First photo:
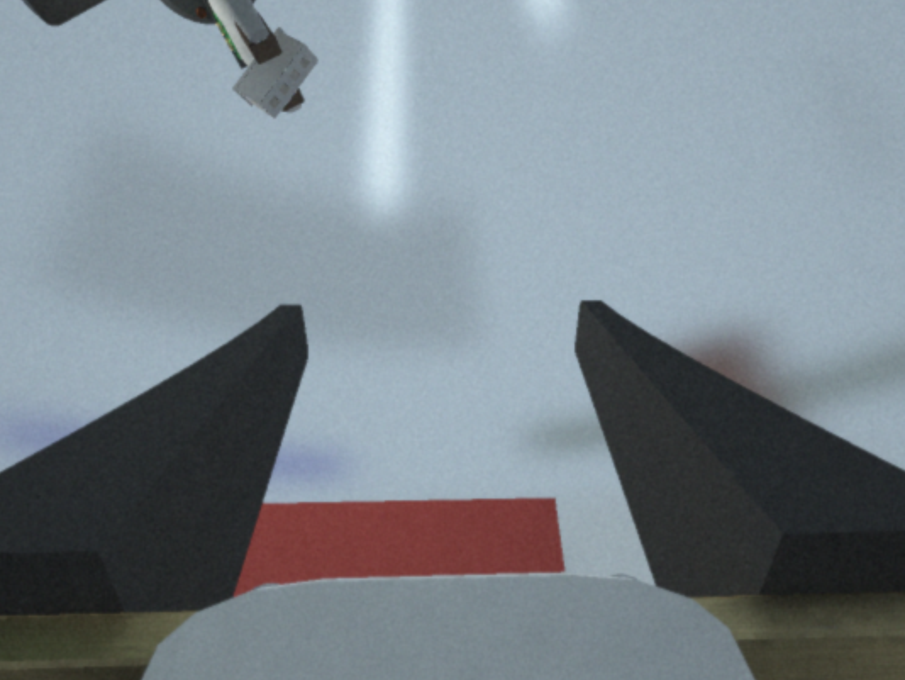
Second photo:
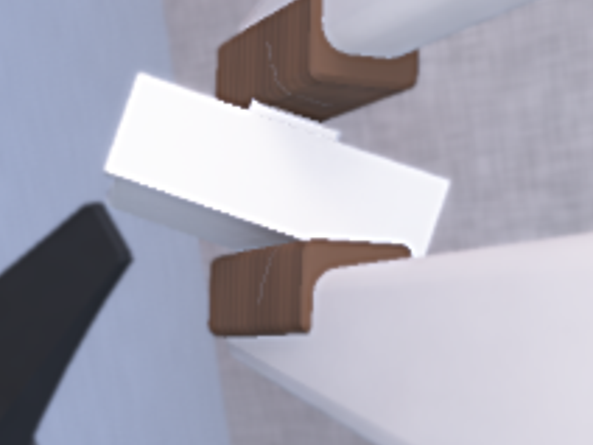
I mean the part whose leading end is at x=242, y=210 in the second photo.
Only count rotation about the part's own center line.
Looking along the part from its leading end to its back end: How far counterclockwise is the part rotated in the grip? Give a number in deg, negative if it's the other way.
17.5
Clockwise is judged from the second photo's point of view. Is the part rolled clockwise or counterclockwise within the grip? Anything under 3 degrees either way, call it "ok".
clockwise
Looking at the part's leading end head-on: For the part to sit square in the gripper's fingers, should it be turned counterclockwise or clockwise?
clockwise
